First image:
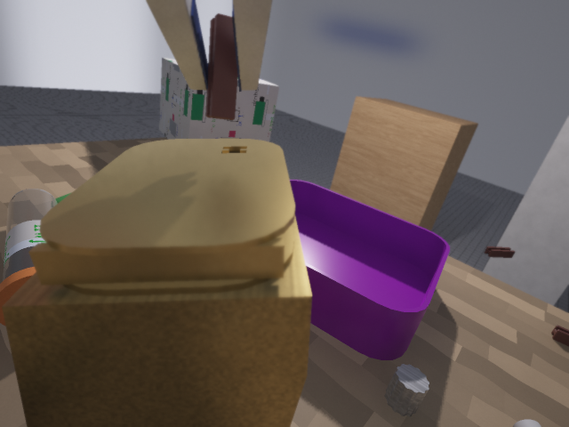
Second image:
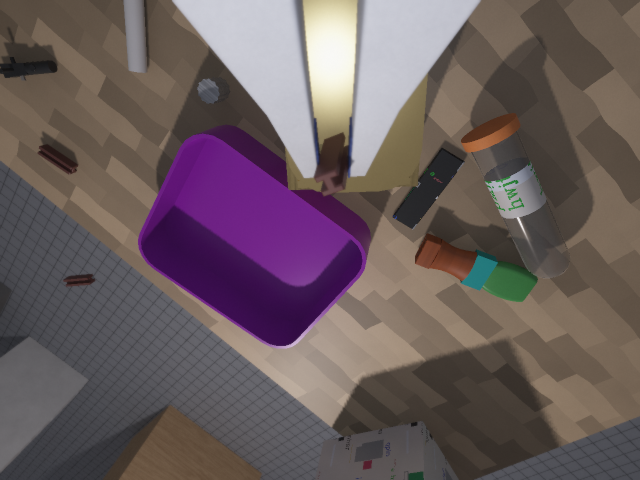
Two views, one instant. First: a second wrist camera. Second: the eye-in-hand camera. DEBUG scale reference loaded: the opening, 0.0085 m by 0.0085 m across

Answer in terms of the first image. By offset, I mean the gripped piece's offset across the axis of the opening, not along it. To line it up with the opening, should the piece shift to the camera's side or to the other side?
the other side
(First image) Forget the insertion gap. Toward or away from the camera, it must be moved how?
Away from the camera
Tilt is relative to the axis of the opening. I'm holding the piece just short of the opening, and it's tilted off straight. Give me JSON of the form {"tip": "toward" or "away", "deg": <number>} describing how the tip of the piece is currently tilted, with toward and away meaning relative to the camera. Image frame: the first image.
{"tip": "toward", "deg": 12}
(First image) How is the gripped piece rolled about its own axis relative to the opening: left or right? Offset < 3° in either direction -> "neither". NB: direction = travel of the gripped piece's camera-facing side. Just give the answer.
Right
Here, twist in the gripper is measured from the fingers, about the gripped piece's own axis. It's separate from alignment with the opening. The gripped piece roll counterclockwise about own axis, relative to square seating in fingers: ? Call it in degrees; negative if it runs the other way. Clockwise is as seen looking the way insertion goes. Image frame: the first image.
22
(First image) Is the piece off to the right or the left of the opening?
It's off to the left.
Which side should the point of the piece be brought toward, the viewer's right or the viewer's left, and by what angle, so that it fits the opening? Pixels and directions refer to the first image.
The viewer's right, 7°
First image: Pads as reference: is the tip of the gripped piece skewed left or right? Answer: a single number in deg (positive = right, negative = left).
-6
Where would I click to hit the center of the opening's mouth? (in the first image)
(234, 149)
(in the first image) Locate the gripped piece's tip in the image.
(219, 118)
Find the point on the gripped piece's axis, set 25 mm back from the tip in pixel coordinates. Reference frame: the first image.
(225, 33)
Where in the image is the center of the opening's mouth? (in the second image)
(328, 154)
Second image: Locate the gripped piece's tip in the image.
(337, 144)
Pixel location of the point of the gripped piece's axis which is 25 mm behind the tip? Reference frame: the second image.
(330, 177)
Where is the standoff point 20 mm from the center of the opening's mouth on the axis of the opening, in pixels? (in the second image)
(328, 167)
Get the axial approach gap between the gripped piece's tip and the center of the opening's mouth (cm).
1.19 cm
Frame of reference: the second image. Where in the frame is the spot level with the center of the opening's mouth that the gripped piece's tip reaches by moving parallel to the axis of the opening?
(337, 138)
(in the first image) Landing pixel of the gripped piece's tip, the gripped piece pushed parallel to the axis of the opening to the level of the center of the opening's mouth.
(222, 155)
